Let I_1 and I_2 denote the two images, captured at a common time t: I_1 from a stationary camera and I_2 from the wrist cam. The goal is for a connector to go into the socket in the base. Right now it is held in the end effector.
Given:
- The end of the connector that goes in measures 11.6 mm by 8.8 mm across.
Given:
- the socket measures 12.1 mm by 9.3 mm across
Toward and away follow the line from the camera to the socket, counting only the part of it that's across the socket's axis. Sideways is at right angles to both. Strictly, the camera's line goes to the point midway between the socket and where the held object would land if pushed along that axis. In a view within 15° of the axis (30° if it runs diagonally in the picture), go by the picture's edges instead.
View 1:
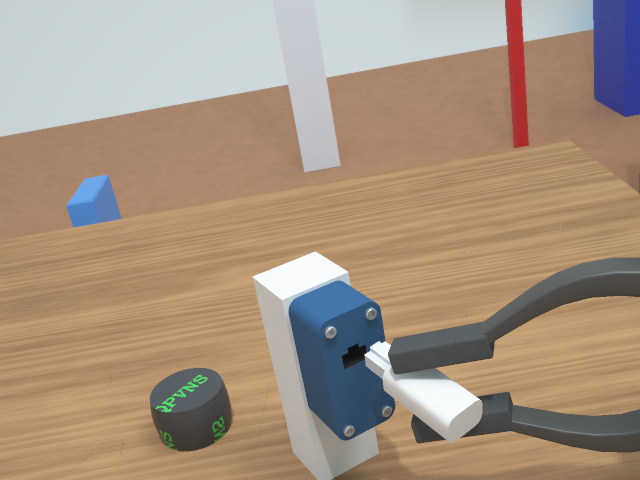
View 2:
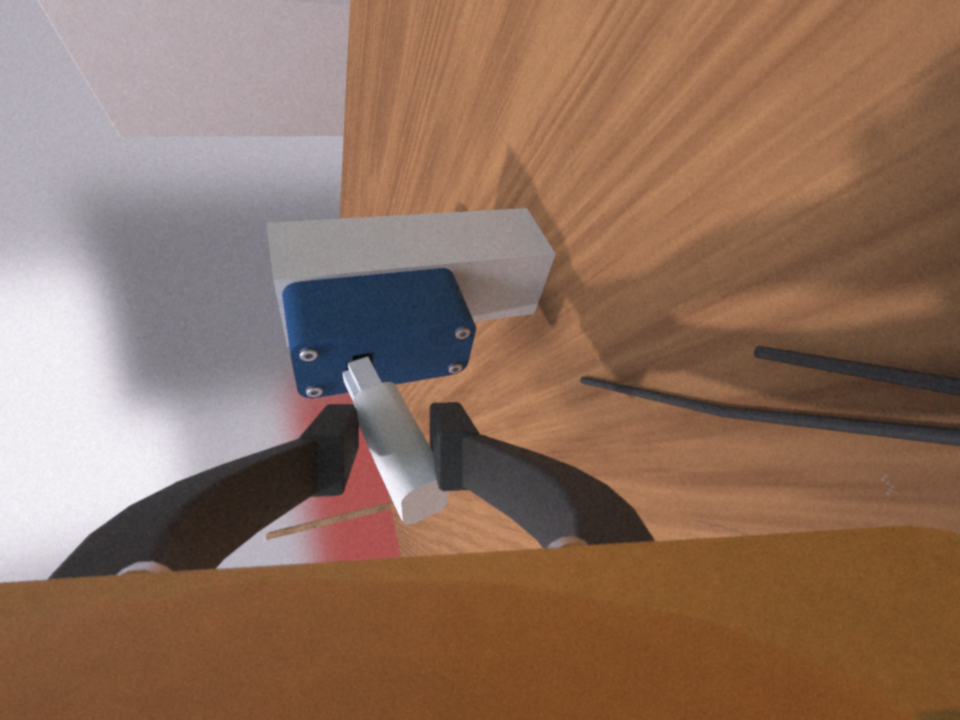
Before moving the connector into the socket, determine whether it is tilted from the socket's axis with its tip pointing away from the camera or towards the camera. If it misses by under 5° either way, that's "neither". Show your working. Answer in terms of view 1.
Tip at [375, 353]
50 mm back along its center line: [461, 418]
If it were straight, that would be at [449, 409]
The difference has a component of 17.4 px away from the camera
At about 1.77 px/mm, that's 17.4 / 1.77 = 9.8 mm
Its back end leans asin(9.8 / 50) = 11° that way, so its tip points towards the camera
Answer: Towards
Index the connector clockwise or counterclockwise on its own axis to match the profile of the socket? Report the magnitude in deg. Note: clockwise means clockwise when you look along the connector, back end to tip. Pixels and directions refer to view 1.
3° clockwise
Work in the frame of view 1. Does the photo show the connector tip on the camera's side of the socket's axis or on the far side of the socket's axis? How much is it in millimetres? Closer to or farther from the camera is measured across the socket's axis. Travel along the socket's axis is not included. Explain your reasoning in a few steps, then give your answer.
View 1: tip at [375, 353], socket at [354, 356]
View 2: tip at [359, 371], socket at [363, 364]
Let g be the gap along the axis, d the offset away from view 1's camera, and s the offset downward in view 1
s ≈ -6.5 mm
In view 1 it looks 5.9 mm out along the axis: 0.67 g + 0.74 d + 0.01 s = 5.9
In view 2 it looks 1.9 mm out along the axis: 0.79 g - 0.28 d + 0.54 s = 1.9
Solving: g = 7.3 mm, d = 1.4 mm
Answer: 1.4 mm to the far side
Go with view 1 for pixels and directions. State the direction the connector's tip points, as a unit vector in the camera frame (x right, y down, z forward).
[-0.60, -0.39, 0.70]
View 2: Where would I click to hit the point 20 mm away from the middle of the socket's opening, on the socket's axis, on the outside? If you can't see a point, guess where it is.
[374, 412]
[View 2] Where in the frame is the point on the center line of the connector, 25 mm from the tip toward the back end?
[388, 427]
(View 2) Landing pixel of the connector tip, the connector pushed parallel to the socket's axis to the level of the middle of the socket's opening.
[355, 354]
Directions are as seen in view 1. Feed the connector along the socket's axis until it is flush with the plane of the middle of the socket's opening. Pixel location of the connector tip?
[365, 346]
